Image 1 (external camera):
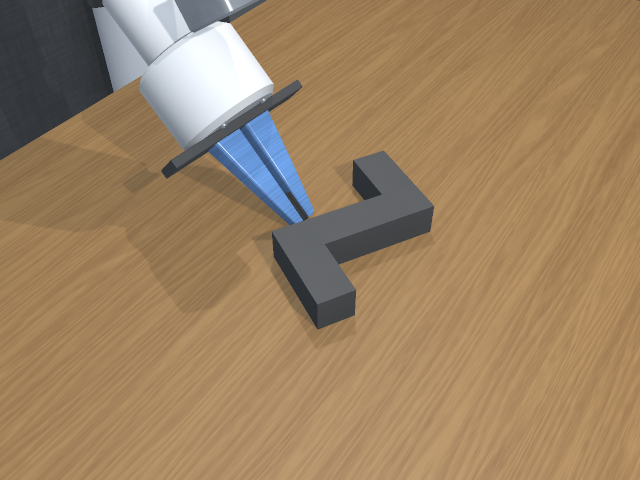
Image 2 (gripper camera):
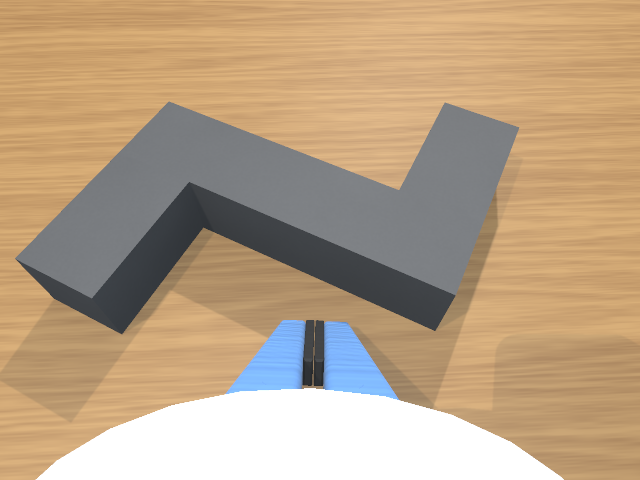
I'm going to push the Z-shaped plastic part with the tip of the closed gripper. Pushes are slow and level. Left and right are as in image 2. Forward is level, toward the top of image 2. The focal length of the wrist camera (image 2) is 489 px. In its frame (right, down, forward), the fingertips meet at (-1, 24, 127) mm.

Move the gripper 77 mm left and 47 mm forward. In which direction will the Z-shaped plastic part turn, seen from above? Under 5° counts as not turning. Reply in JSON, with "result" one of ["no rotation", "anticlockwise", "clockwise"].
{"result": "clockwise"}

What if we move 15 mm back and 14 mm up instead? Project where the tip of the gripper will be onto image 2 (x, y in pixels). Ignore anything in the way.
(315, 372)

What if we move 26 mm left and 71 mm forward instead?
(238, 132)
